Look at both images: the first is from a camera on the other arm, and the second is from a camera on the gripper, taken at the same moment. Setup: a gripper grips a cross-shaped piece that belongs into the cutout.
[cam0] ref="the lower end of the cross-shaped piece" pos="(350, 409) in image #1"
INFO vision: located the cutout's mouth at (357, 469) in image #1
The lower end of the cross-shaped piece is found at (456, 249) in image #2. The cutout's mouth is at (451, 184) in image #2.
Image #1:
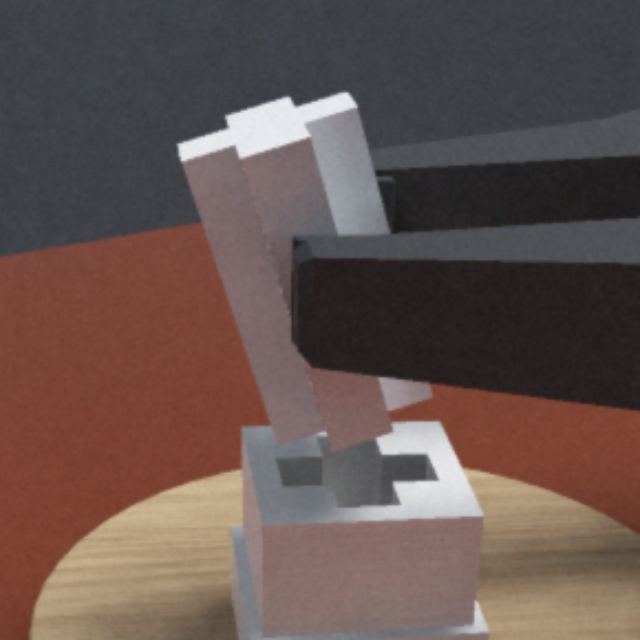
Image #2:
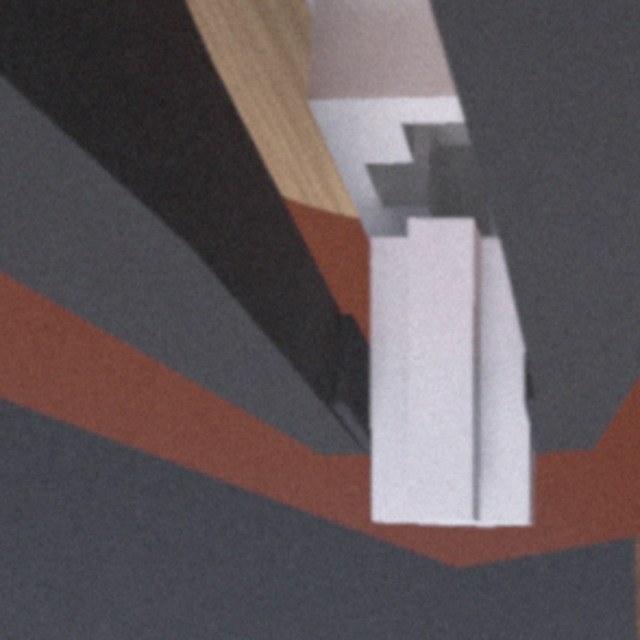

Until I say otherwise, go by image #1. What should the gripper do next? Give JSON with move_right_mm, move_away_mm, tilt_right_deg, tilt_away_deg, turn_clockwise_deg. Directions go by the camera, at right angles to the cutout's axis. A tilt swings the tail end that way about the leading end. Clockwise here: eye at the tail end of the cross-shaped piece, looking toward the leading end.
{"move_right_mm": 1.2, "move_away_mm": 1.1, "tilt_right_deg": 17, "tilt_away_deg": 1, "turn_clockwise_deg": 0}
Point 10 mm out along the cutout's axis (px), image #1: (359, 406)
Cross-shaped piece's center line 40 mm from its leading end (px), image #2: (456, 521)
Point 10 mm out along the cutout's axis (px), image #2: (449, 243)
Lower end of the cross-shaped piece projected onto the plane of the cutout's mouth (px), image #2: (458, 191)
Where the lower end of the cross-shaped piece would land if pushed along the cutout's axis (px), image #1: (349, 472)
